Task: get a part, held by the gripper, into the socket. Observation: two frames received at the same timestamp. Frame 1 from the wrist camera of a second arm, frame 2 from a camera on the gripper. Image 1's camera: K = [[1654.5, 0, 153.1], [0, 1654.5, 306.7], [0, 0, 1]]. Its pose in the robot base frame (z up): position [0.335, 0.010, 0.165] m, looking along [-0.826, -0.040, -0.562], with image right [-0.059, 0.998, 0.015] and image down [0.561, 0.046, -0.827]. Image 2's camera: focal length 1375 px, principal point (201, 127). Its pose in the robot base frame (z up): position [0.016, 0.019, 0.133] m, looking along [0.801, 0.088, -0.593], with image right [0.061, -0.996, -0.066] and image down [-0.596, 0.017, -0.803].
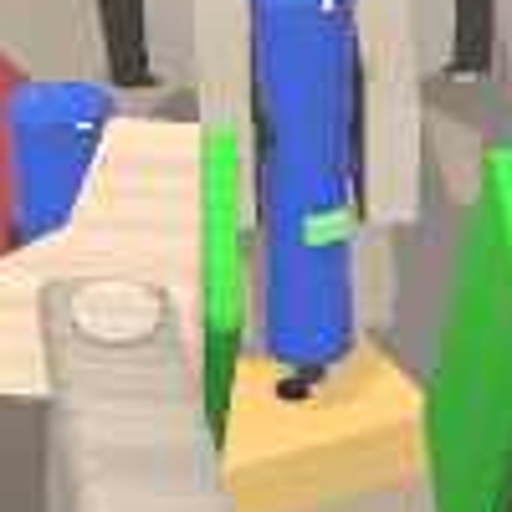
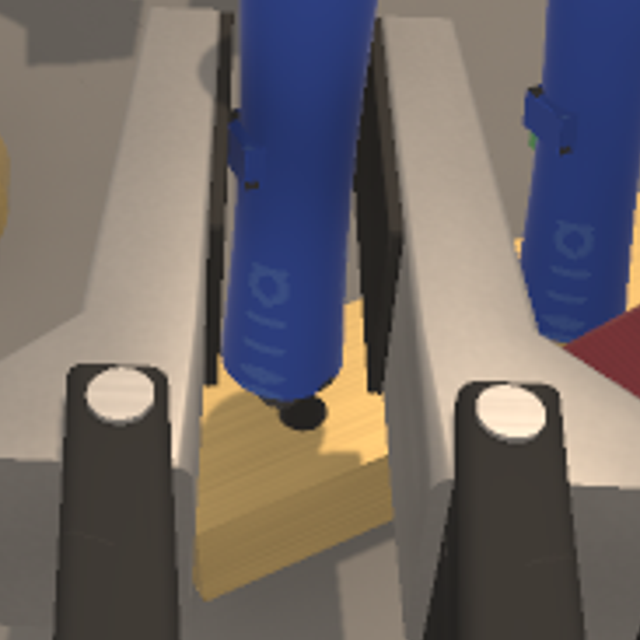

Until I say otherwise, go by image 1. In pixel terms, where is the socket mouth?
(291, 390)
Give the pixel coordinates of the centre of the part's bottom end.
(310, 375)
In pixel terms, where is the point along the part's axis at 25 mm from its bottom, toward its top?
(308, 238)
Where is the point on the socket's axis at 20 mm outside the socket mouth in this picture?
(300, 284)
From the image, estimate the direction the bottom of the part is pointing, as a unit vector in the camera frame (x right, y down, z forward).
[0.07, 0.83, 0.55]
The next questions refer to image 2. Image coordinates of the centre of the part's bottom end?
(278, 392)
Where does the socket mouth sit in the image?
(302, 411)
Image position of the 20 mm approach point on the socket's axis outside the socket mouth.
(298, 287)
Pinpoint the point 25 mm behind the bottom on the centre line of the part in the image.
(290, 231)
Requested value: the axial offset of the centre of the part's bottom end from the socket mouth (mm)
3.2 mm
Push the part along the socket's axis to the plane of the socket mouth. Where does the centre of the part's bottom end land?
(279, 411)
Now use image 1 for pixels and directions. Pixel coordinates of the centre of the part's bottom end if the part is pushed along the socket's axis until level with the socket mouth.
(309, 391)
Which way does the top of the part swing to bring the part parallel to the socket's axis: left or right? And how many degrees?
right, 5°
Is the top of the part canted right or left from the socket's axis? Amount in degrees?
left, 5°
